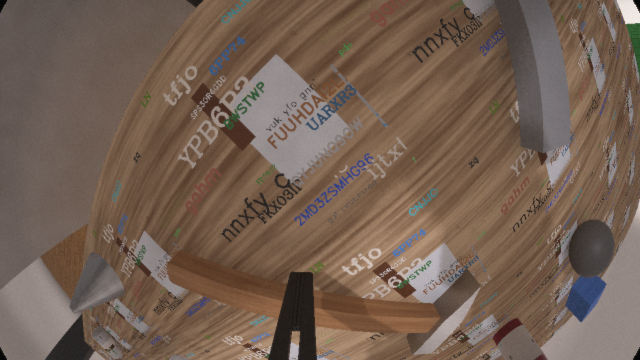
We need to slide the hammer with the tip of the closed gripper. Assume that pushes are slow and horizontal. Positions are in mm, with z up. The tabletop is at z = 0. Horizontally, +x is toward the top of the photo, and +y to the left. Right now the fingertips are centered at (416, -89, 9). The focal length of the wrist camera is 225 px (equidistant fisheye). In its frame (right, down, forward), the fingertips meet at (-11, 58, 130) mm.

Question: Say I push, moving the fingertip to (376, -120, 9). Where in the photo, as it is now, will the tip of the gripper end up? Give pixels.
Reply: (347, 313)

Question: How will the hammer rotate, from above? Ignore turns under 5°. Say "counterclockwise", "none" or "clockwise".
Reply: counterclockwise

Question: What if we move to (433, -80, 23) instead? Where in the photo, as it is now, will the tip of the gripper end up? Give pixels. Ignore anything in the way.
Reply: (281, 265)

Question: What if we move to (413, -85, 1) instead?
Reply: (295, 268)
